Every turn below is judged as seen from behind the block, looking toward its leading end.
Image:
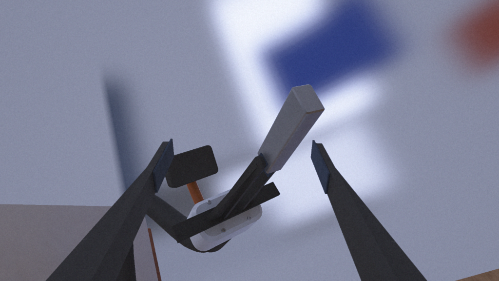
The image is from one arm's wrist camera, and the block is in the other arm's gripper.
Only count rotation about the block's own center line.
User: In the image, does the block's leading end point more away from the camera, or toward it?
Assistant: Toward
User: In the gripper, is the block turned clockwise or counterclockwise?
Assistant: Counterclockwise
